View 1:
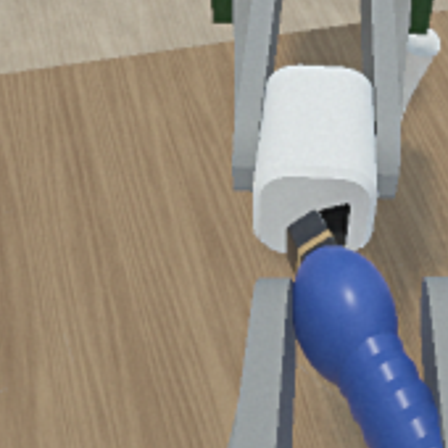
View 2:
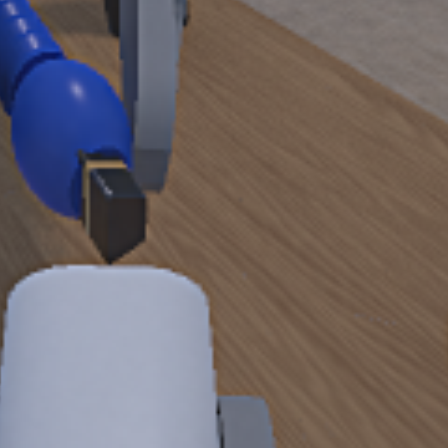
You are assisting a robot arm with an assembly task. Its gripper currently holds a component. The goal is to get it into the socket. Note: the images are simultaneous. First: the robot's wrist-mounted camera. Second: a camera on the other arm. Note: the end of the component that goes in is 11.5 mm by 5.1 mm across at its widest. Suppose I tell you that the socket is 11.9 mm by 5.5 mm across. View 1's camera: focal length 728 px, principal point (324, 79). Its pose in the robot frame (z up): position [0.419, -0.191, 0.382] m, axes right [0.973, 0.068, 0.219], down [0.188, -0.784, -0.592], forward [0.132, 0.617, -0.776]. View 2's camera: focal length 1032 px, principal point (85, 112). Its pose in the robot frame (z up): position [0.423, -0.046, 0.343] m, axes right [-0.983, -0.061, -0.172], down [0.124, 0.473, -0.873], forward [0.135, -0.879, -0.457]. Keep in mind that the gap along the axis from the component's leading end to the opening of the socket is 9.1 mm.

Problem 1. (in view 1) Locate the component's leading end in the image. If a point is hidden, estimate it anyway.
(300, 237)
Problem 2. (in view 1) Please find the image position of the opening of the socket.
(332, 225)
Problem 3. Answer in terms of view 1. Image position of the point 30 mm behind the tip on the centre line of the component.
(394, 410)
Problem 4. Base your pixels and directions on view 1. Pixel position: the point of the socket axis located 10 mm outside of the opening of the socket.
(331, 274)
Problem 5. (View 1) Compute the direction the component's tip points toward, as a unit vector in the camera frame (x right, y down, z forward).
[-0.42, -0.58, 0.70]
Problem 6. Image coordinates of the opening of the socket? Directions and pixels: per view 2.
(76, 338)
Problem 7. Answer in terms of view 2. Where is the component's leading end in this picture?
(127, 226)
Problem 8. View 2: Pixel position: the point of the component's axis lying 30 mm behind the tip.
(25, 69)
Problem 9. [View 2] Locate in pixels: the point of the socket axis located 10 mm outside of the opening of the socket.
(79, 269)
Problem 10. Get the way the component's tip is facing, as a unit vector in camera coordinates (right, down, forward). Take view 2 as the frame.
[0.41, 0.61, -0.68]
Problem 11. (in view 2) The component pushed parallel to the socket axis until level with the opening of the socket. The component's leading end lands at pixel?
(127, 290)
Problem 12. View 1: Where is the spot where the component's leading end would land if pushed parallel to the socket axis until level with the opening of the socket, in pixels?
(302, 192)
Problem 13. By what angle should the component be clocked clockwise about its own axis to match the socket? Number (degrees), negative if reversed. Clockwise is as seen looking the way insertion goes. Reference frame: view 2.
0
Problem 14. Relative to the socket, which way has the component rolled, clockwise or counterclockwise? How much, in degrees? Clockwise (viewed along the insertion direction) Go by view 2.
0 degrees
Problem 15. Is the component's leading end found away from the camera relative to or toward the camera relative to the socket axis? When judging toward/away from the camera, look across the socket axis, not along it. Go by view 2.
Toward
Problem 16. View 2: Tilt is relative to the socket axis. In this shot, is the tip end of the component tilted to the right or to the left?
It's tilted to the right.
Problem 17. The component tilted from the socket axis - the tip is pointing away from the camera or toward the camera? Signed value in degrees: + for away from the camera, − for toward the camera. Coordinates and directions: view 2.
2
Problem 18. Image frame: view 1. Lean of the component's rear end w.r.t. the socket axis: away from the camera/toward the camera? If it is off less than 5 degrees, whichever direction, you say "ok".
ok
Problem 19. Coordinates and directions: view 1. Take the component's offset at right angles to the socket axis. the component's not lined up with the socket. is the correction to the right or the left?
to the right
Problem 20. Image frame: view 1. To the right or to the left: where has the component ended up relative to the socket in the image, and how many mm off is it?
To the left, 5 mm
